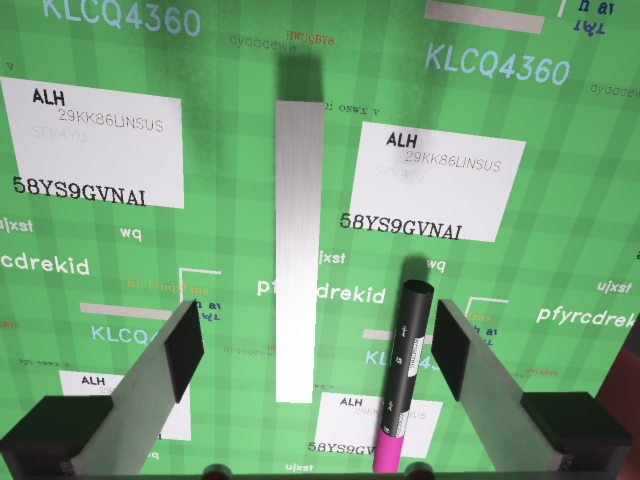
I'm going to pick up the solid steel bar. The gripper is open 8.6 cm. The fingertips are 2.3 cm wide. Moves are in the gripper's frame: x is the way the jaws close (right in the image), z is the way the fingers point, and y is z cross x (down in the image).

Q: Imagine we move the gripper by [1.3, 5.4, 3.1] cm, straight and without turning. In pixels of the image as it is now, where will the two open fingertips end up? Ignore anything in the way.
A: [258, 380] and [424, 379]

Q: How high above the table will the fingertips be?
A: 2.8 cm

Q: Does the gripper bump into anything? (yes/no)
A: no

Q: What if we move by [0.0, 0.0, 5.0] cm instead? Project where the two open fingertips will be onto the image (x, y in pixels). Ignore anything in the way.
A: [234, 269] and [400, 268]

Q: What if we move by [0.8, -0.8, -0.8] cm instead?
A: [212, 320] and [467, 319]

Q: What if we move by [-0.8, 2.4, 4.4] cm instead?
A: [220, 316] and [385, 315]

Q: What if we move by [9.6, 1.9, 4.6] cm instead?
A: [418, 305] and [581, 304]

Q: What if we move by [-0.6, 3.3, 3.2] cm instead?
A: [218, 346] and [390, 345]

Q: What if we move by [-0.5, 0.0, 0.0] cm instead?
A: [188, 327] and [421, 325]

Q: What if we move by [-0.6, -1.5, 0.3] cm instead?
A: [182, 288] and [421, 286]
